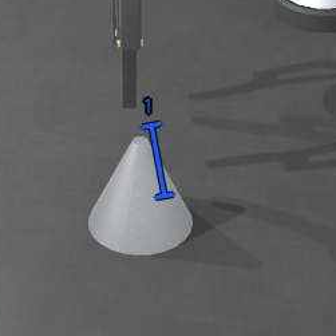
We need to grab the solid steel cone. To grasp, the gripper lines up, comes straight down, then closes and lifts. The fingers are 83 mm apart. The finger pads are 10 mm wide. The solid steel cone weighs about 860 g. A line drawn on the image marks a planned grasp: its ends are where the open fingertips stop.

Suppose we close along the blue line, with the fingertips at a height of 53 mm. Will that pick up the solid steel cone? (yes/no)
no
